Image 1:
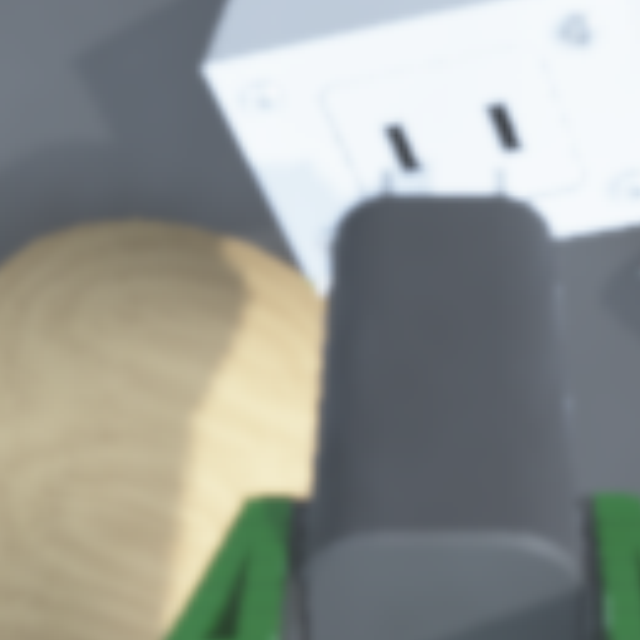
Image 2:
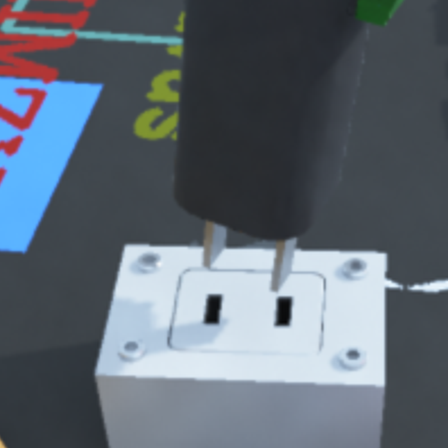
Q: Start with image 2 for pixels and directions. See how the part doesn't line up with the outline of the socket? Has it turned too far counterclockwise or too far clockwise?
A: clockwise
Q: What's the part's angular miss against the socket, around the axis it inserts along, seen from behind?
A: 19 degrees clockwise
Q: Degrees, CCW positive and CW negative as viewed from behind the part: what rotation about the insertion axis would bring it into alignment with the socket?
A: 19°
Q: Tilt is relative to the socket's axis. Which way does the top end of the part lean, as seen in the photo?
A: Right
